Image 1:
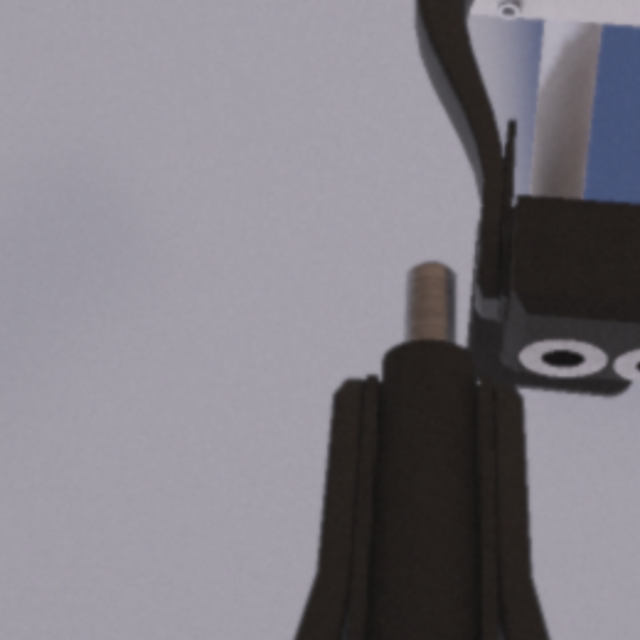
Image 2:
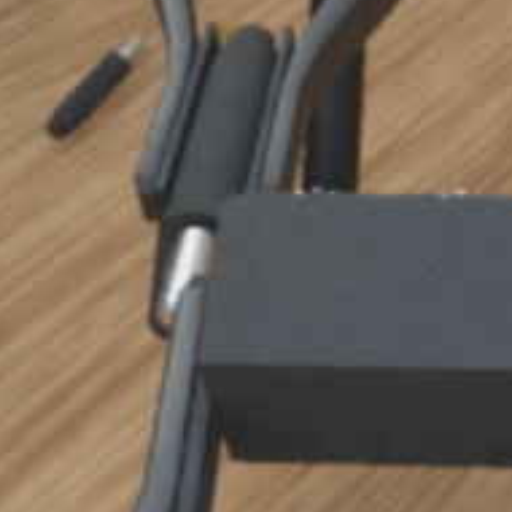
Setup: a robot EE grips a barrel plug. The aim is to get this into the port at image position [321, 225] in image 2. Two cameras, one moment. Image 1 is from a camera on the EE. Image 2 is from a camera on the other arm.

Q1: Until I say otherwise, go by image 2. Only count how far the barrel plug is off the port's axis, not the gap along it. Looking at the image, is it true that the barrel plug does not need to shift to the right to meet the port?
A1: No

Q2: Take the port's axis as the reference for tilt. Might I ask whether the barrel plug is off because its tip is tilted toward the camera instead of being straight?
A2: Yes

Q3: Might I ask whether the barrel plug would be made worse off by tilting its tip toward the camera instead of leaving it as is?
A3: Yes

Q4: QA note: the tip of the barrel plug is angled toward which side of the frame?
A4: Left

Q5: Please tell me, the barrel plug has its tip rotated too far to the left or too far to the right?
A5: Too far to the left.

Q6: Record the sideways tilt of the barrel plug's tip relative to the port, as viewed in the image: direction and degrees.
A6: Left, 4°

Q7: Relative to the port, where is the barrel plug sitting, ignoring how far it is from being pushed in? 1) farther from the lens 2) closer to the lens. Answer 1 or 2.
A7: 1

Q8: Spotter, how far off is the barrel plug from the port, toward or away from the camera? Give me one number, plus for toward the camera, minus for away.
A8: -28.4 mm
